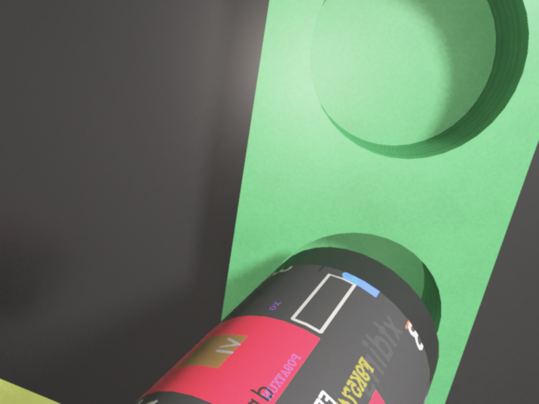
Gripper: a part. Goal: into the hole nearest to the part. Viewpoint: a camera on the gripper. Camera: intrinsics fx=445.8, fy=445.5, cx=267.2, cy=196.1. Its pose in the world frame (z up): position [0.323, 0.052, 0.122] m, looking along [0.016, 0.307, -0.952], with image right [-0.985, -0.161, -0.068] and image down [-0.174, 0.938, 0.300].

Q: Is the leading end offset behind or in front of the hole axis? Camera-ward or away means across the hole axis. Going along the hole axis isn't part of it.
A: In front
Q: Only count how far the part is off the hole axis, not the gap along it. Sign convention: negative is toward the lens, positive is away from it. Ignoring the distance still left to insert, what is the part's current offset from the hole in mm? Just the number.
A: -4.5
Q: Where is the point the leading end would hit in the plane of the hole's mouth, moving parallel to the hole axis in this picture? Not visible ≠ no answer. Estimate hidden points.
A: (344, 300)
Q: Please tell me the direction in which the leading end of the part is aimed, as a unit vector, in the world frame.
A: [-0.43, -0.16, -0.89]
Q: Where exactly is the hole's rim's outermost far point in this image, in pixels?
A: (364, 386)
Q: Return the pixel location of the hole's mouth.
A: (350, 314)
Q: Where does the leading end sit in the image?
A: (348, 323)
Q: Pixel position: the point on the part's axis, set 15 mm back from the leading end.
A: (322, 363)
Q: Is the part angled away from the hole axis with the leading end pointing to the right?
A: Yes
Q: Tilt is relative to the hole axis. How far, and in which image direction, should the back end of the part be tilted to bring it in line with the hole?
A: 28° to the right
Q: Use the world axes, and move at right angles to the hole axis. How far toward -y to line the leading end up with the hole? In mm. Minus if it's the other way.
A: -3.8
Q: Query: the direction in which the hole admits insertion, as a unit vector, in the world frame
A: [0.00, 0.00, -1.00]
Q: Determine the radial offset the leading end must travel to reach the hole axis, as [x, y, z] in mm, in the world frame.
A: [-2.5, 3.8, 0.0]
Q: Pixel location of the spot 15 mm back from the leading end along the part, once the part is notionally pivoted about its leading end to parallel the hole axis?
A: (356, 364)
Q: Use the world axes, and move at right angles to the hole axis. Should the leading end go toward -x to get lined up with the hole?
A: Yes
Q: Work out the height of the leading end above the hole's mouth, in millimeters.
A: 10.4
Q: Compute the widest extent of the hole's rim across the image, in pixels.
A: 178
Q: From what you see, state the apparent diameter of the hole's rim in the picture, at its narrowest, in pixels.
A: 154
